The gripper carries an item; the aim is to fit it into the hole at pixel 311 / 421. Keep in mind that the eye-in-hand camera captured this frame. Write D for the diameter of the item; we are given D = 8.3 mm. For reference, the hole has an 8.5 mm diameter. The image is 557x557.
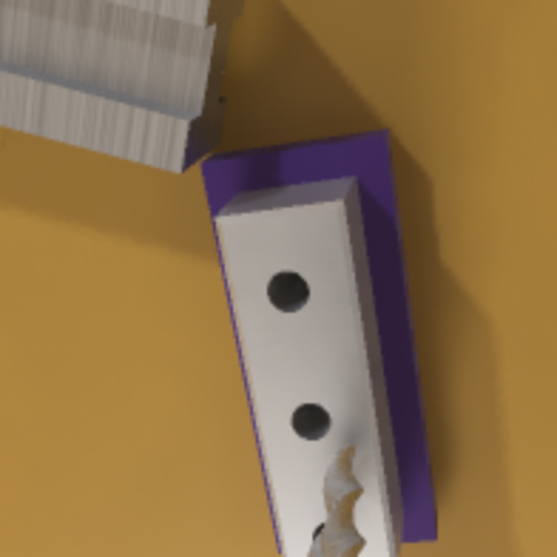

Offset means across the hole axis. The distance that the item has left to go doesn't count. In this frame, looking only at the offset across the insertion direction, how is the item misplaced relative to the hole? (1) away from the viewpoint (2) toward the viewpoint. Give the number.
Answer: 1

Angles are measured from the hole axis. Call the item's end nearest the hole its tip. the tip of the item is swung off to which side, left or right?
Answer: left

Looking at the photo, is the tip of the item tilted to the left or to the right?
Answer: To the left.

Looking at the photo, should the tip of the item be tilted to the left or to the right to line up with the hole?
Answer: To the right.

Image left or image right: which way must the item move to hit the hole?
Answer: Image left
